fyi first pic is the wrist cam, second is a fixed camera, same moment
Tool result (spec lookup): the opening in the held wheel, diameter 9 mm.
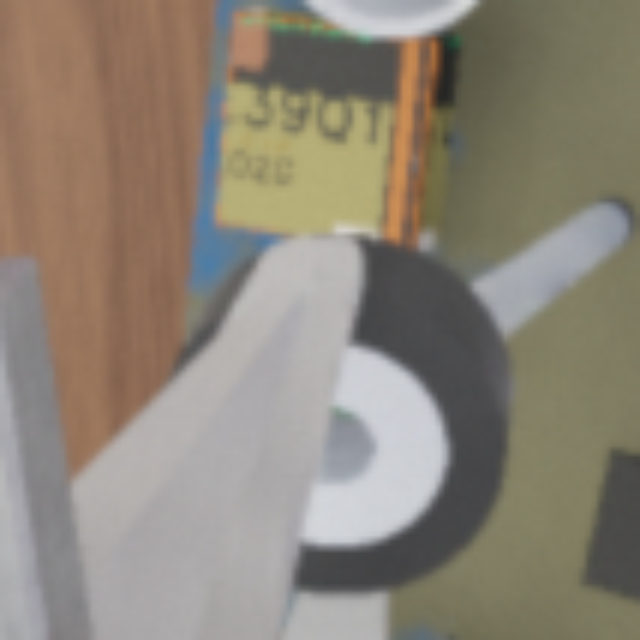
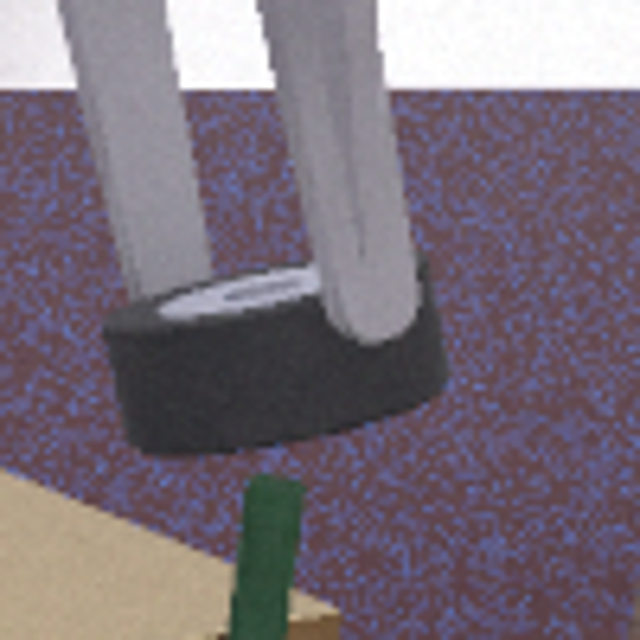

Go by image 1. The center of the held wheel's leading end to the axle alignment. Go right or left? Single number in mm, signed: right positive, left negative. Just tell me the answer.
-4.4
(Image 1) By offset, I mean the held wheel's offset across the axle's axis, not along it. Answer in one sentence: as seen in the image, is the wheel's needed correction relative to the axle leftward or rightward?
Its needed correction is leftward.
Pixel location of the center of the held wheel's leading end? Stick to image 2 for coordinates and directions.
[288, 414]
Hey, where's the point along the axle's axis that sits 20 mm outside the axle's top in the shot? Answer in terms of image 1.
[274, 465]
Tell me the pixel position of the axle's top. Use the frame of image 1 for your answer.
[347, 413]
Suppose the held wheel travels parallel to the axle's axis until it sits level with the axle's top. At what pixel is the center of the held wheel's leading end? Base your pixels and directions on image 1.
[383, 358]
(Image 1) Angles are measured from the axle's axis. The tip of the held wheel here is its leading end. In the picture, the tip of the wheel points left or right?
left
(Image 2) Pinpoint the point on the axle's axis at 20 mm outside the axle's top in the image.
[299, 306]
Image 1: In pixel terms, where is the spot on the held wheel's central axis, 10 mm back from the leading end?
[336, 427]
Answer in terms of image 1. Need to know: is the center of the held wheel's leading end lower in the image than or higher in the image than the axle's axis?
Higher
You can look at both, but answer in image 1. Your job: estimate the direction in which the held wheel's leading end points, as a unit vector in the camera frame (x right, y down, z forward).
[0.05, -0.33, 0.94]
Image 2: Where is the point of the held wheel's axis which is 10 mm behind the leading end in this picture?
[270, 323]
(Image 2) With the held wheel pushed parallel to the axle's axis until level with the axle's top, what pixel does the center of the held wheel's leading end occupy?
[277, 503]
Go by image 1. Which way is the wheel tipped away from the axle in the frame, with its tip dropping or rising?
rising
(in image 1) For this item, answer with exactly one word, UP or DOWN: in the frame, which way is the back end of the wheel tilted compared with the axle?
DOWN
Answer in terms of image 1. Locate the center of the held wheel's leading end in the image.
[350, 380]
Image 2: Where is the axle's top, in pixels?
[276, 483]
